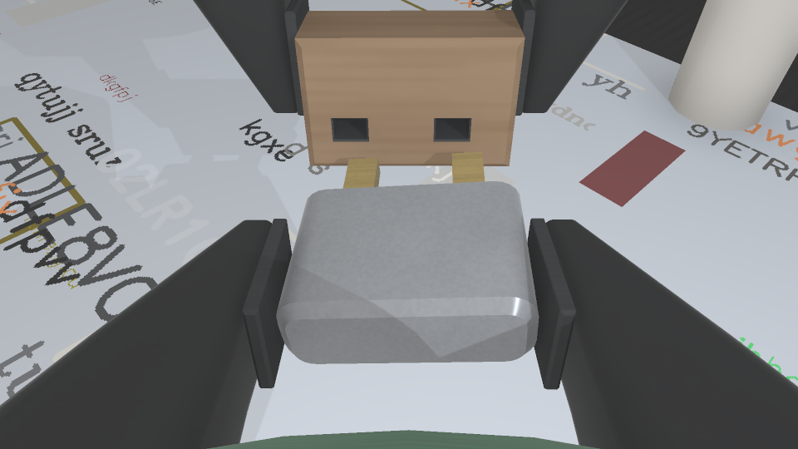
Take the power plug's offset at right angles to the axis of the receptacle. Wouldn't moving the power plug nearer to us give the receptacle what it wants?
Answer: Yes

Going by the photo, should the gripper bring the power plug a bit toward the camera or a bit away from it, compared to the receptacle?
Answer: A bit toward the camera, 5.1 mm.

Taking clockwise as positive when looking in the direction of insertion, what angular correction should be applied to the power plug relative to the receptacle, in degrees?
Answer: 5°

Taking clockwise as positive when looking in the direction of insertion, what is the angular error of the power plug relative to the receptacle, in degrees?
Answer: -5°

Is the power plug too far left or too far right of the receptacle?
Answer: right

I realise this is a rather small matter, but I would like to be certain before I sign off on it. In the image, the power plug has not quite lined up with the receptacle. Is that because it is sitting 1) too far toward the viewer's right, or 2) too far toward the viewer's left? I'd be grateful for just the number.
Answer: 1

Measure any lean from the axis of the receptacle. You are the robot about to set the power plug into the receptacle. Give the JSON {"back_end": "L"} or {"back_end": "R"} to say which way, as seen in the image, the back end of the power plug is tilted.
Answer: {"back_end": "L"}

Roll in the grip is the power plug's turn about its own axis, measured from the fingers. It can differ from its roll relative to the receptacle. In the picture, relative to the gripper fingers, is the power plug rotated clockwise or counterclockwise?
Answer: It's rotated counterclockwise.

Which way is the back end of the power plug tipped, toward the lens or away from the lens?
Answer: Away from the lens
